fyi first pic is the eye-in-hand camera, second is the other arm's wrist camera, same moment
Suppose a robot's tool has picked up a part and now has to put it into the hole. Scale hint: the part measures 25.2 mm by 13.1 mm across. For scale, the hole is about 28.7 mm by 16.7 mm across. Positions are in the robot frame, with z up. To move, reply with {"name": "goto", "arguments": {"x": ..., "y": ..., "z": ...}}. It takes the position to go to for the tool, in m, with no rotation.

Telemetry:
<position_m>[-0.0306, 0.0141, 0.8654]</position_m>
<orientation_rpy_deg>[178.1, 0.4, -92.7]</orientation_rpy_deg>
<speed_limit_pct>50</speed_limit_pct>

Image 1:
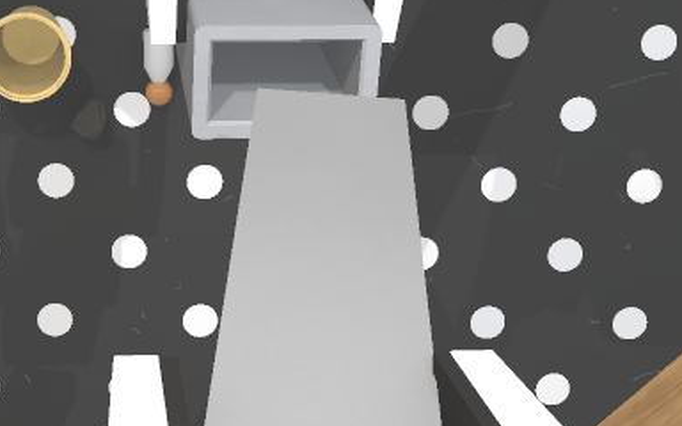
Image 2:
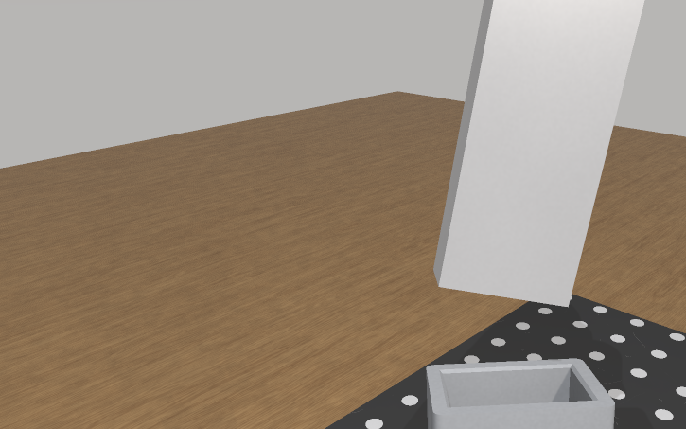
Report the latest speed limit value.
50%

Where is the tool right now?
[-0.0306, 0.0141, 0.8654]
